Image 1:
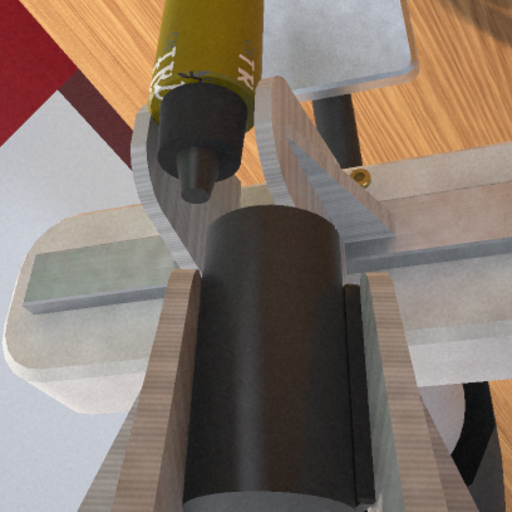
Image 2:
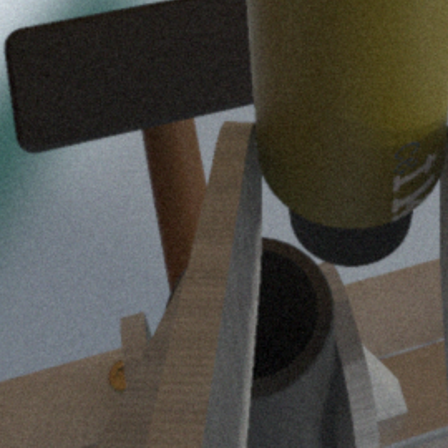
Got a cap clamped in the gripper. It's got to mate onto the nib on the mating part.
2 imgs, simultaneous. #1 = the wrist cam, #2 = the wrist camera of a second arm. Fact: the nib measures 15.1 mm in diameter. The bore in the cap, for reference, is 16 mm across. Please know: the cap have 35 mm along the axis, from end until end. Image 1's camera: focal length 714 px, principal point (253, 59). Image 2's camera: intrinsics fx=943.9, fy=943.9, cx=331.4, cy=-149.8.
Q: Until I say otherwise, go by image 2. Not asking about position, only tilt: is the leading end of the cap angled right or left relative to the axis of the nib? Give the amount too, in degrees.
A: 0 deg
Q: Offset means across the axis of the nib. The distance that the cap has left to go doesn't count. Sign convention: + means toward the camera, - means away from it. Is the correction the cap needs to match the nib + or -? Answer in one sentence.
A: The correction is -.
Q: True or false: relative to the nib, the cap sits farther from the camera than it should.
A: False
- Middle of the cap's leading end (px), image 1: (272, 239)
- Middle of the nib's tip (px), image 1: (195, 196)
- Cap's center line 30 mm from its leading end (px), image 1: (269, 467)
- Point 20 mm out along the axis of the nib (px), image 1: (183, 322)
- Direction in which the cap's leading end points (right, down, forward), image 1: [0.03, -0.73, 0.68]
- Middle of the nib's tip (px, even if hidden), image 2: (350, 248)
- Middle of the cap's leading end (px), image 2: (249, 310)
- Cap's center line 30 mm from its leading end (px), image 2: (261, 438)
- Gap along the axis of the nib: 7.5 mm
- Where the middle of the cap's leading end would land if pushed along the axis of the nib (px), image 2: (246, 272)
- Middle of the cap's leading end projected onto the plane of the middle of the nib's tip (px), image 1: (273, 195)
